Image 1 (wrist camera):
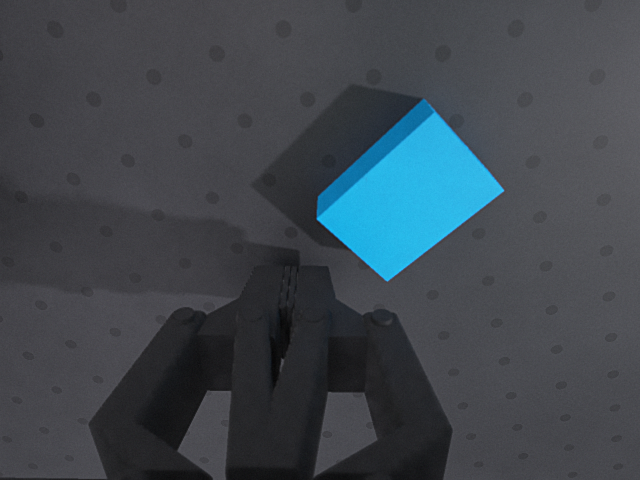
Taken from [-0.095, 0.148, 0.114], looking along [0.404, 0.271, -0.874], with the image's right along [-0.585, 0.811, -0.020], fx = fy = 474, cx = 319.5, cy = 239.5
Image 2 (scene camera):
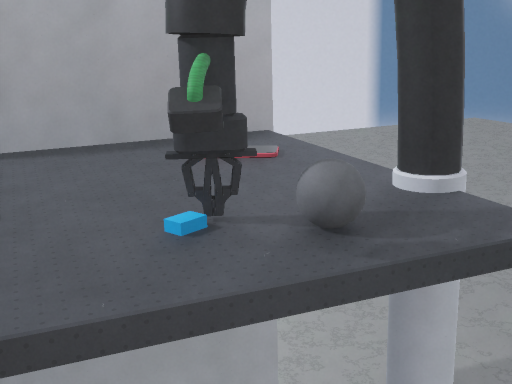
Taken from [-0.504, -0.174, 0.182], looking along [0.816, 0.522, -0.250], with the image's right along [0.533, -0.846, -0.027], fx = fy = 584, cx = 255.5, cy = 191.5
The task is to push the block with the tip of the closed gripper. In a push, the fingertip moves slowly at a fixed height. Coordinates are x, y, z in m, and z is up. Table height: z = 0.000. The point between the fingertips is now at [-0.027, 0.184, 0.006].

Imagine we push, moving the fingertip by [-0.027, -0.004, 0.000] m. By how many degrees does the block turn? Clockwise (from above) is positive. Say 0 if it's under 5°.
17

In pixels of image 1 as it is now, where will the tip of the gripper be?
[339, 212]

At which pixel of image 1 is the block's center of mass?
[404, 193]

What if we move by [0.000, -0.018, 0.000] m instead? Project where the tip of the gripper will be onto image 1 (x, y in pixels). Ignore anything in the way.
[236, 257]

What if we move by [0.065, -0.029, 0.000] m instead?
[101, 382]
